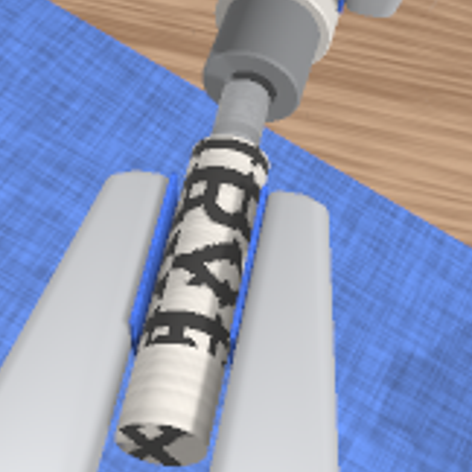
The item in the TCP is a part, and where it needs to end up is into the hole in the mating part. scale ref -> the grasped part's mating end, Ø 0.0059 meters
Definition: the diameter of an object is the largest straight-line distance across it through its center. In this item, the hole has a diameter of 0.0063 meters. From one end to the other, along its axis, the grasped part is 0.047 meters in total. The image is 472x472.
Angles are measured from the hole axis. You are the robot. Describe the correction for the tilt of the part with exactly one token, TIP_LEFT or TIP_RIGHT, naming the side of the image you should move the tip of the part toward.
TIP_RIGHT
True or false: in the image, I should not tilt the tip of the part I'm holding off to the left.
True
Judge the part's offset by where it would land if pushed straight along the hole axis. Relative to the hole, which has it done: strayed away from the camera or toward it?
toward
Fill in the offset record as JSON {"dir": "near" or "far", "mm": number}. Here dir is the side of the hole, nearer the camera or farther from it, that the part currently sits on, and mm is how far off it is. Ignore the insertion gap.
{"dir": "near", "mm": 1.4}
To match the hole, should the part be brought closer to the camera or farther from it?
Farther
